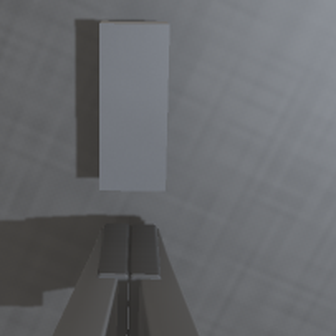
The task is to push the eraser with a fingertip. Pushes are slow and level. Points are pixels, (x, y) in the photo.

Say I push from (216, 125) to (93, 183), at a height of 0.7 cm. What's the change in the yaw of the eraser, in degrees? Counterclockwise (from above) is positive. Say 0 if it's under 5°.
-46
